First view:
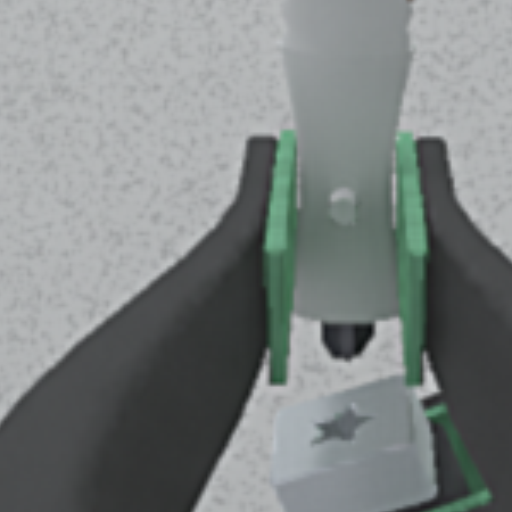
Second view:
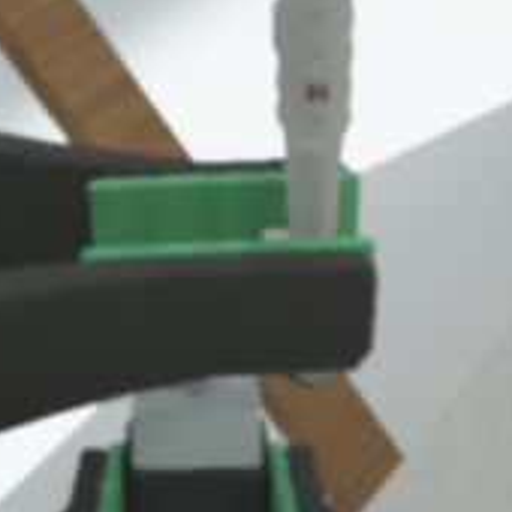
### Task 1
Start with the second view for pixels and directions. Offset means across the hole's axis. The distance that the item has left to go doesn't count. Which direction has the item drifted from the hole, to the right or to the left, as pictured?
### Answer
It has drifted to the right.
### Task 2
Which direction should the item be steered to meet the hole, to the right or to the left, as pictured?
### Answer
It should be steered to the left.
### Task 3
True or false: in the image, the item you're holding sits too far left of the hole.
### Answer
False
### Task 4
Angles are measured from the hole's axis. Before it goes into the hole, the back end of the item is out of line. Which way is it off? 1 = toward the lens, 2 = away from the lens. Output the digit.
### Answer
1
